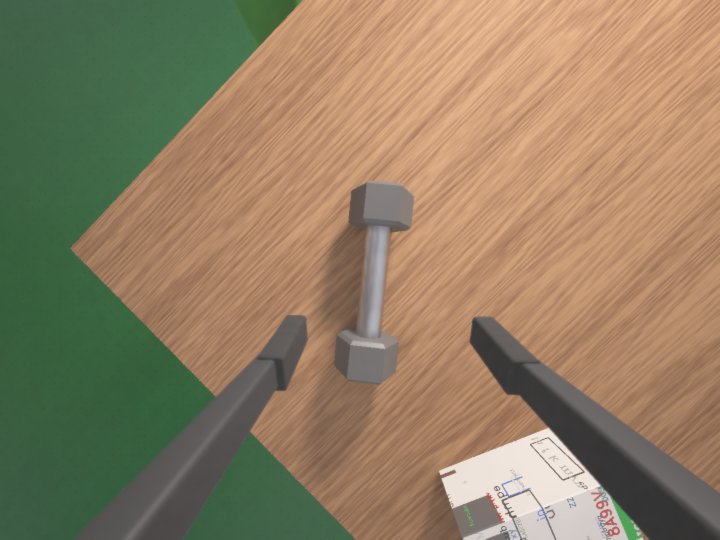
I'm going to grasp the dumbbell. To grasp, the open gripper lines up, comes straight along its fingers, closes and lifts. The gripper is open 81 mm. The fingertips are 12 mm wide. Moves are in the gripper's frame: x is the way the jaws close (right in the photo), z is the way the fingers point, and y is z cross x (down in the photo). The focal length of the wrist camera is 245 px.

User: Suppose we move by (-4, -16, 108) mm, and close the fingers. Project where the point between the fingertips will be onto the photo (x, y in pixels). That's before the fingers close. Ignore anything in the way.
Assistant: (374, 252)

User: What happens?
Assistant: It slips out of the fingers as they lift.
